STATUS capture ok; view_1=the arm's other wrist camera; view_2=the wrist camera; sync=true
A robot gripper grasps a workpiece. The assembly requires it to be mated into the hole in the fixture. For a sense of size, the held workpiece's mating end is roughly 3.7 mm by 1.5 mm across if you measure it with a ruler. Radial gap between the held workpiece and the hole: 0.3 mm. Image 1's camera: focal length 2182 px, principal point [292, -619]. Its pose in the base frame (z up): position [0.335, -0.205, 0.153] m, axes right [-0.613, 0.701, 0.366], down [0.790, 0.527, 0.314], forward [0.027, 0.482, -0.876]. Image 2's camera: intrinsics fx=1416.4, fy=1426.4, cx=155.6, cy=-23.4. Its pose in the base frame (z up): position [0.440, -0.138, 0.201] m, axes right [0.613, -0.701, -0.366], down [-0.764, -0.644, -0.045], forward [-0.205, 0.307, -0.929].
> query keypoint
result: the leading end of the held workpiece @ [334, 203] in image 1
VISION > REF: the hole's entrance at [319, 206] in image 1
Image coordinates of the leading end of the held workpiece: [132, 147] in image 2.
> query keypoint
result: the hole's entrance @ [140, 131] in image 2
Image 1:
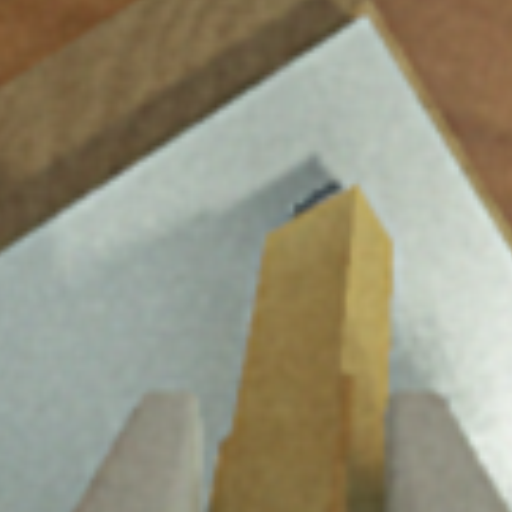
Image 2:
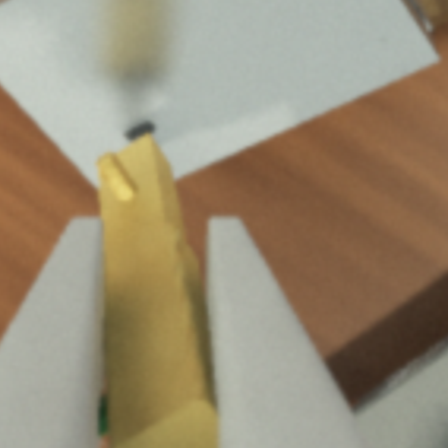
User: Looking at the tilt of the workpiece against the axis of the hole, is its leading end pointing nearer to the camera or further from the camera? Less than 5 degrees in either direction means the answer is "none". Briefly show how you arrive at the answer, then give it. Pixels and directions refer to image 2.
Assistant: If it were straight, the workpiece would be seen about 44° from end-on
It's seen about 21° from end-on
Its tail end leans 44 - 21 = 23° nearer to the camera, so its leading end points further from the camera
Final answer: Further
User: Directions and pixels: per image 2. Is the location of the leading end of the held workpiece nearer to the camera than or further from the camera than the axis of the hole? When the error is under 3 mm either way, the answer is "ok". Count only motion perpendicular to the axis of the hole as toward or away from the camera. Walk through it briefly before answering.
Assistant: Leading end at [132, 147], hole at [140, 131]
Gap along the axis ≈ 2.6 mm
Pushed straight in, it lands at [132, 133]
Its miss has a component of 1.2 px further from the camera
Scale that way ≈ 5.66 px/mm
Offset = 1.2 / 5.66 = 0.2 mm
Final answer: ok
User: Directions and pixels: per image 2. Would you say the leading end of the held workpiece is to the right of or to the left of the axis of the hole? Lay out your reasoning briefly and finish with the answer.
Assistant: Leading end at [132, 147], hole at [140, 131]
Gap along the axis ≈ 2.6 mm
Pushed straight in, it lands at [132, 133]
Its miss has a component of 8.1 px to the left
Scale that way ≈ 7.74 px/mm
Offset = 8.1 / 7.74 = 1.0 mm
Final answer: Left
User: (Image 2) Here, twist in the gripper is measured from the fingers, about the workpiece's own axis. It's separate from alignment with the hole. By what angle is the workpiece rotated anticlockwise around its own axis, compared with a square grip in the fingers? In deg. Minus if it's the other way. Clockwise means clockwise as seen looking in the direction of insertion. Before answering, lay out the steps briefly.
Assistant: Across its leading end, its midline runs from [119, 154] to [144, 139]
Square in the fingers, that would run from [117, 147] to [146, 146]
So it's rolled about 32° anticlockwise
Final answer: +32
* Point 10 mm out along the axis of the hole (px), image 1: [319, 207]
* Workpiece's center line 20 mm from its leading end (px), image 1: [319, 334]
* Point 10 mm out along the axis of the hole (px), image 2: [140, 188]
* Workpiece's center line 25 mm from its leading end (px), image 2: [143, 229]
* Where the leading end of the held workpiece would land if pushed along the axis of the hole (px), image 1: [333, 203]
